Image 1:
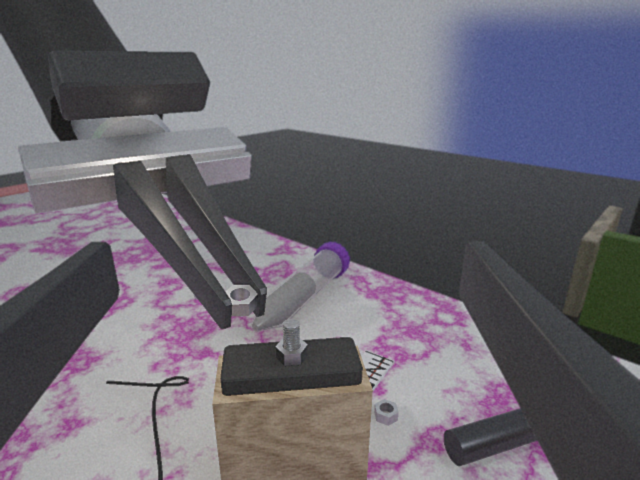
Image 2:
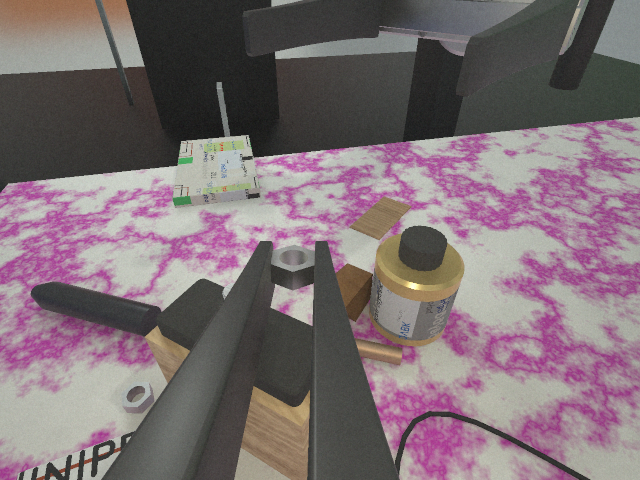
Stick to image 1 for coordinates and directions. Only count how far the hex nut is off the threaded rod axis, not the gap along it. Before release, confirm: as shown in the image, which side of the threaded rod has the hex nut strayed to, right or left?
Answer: Left
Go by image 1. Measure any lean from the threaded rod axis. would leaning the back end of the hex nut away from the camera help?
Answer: yes
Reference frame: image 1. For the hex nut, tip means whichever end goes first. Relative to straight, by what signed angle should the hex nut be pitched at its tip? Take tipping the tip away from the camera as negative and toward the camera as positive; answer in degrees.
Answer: +9.1°
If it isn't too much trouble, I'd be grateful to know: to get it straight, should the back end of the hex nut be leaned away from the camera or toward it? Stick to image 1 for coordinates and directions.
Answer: Away
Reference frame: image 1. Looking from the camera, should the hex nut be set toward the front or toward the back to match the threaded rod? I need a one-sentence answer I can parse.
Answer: It should be set toward the back.
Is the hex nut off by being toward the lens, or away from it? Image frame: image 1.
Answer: Toward the lens, 4.2 mm.
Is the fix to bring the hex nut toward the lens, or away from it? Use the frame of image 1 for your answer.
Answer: Away from the lens, 4.2 mm.
